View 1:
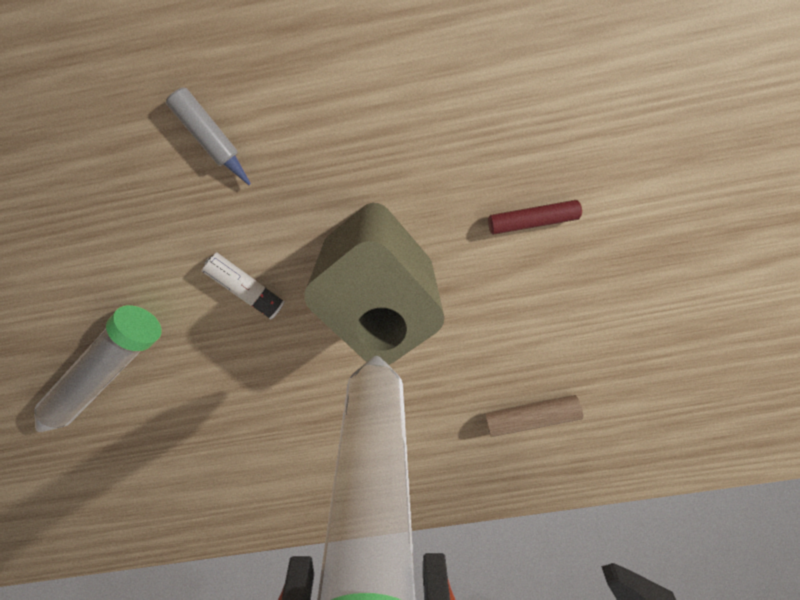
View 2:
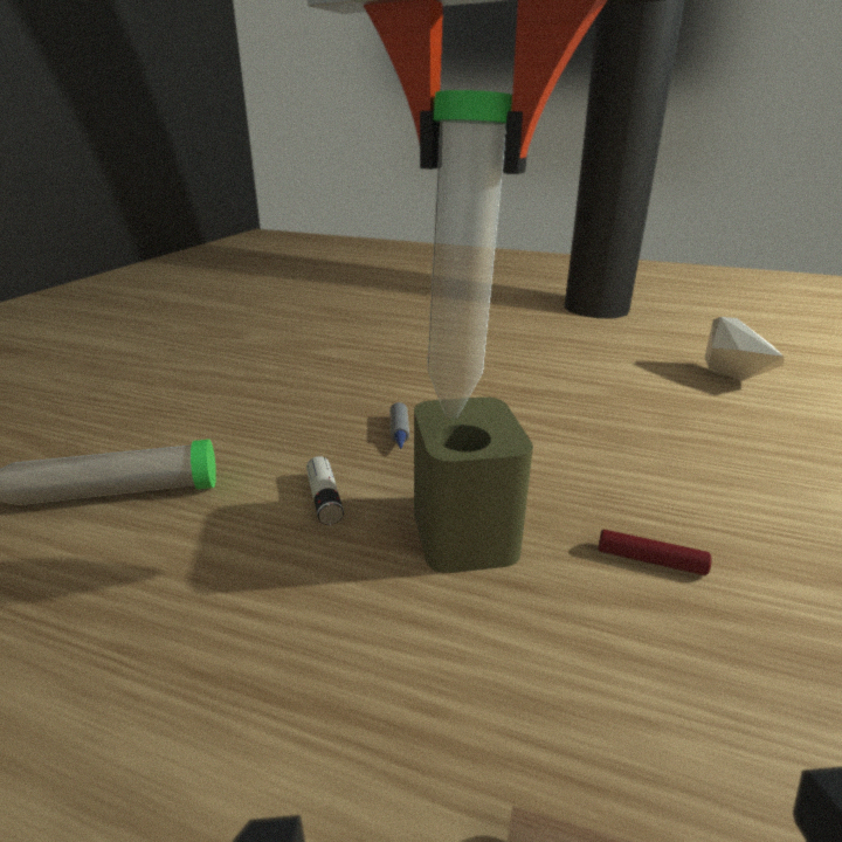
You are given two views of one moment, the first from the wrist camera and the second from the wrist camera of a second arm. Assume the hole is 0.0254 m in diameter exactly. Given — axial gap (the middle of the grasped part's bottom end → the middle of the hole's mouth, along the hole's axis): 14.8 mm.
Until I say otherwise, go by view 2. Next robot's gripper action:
Swing the grasped part's tail end 3.4° towards the camera, pivoting on its leading end. Move the grasped part 6 mm right and 7 mm away from the camera. Then guide it straight in.
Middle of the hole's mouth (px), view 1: [381, 329]
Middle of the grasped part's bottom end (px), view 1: [376, 361]
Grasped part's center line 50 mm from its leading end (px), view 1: [373, 433]
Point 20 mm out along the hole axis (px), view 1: [380, 352]
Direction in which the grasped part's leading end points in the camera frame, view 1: [-0.03, -0.41, 0.91]
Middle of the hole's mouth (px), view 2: [464, 437]
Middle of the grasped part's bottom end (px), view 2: [451, 415]
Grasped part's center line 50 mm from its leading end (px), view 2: [459, 304]
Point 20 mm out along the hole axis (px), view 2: [465, 399]
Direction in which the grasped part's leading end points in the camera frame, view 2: [-0.05, 0.91, 0.42]
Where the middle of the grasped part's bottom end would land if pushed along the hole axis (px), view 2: [450, 444]
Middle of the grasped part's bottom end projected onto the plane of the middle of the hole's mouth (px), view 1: [376, 344]

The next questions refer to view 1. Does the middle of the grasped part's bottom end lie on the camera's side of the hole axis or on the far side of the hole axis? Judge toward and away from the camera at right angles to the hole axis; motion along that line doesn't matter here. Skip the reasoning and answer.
Far side

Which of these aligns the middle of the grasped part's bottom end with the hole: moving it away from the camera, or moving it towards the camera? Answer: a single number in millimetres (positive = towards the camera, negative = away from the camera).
+9
